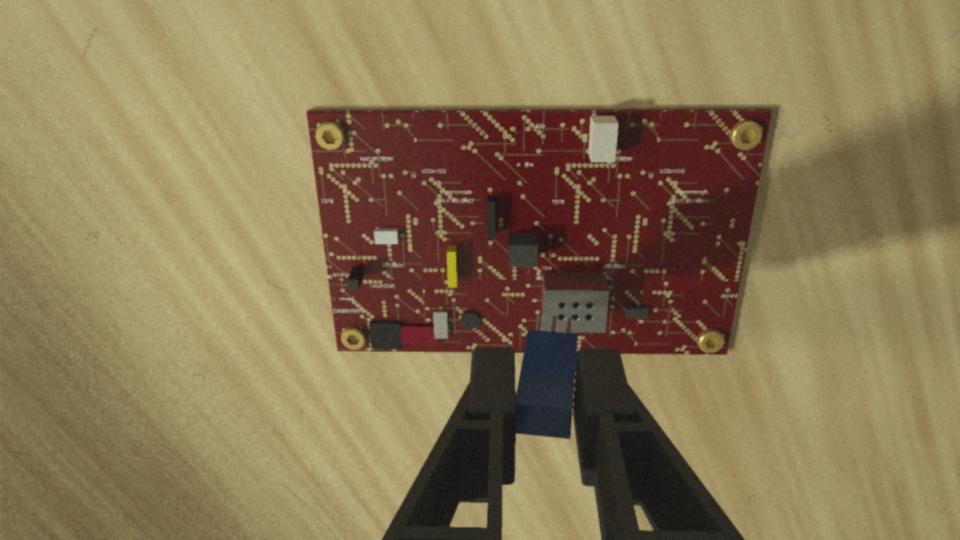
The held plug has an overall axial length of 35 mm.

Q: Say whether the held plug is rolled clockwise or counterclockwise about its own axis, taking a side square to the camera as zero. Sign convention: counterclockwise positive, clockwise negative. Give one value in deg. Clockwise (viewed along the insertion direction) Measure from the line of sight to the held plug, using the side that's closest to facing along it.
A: 4
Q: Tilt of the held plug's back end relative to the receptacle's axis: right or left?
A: left
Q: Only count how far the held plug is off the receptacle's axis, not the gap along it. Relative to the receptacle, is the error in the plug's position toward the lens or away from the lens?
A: Toward the lens
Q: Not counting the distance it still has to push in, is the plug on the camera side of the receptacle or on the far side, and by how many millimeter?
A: On the camera side, 2.1 mm.
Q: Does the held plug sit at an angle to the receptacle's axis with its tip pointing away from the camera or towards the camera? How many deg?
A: towards, 1°
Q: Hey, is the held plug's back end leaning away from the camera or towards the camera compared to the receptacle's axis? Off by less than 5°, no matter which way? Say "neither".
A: neither
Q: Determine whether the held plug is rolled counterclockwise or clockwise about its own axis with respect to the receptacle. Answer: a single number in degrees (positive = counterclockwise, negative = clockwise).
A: 0
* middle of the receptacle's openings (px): [575, 311]
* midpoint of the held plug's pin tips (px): [554, 324]
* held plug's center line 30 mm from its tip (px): [544, 406]
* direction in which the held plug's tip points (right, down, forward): [0.16, -0.50, 0.85]
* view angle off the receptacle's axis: 32°
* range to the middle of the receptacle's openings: 17.8 cm
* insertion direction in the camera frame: [0.03, -0.47, 0.88]
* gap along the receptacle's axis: 0.0077 m
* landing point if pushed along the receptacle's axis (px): [553, 307]
